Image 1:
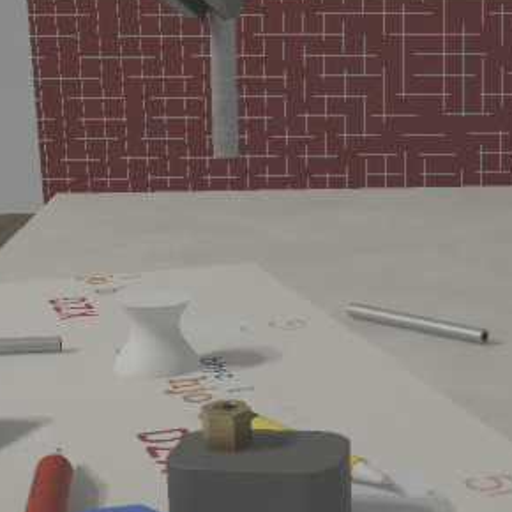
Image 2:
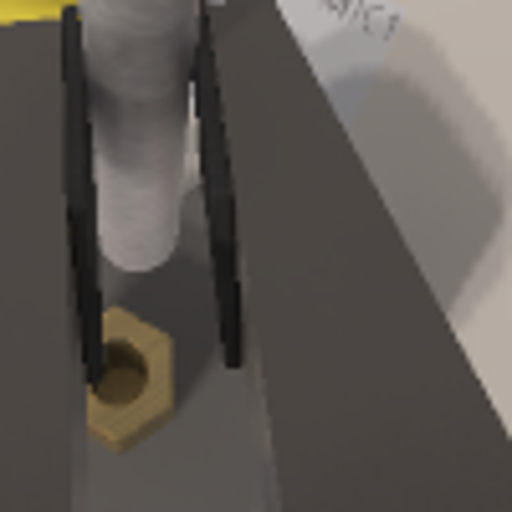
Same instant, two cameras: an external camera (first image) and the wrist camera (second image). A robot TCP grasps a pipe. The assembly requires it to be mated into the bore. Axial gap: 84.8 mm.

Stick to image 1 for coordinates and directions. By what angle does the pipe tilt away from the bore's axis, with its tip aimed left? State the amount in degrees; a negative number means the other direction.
1
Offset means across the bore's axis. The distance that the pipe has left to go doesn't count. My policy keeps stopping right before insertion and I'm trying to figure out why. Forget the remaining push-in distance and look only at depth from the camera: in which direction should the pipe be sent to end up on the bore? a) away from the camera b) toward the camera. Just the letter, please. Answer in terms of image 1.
a
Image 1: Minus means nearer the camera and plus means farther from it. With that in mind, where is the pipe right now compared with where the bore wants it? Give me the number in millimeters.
-4 mm
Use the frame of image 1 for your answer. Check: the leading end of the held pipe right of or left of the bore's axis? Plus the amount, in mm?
right, 4 mm
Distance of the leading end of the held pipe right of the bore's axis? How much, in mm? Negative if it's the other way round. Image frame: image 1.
4
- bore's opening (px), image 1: x=226, y=406
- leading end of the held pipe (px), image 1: x=226, y=156
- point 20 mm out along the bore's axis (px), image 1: x=223, y=349
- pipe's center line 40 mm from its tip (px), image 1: x=222, y=26
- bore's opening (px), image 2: x=116, y=372
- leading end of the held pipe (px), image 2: x=137, y=228
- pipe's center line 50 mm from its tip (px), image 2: x=138, y=77
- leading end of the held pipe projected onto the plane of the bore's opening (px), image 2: x=155, y=371
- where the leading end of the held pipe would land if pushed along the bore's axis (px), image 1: x=237, y=409
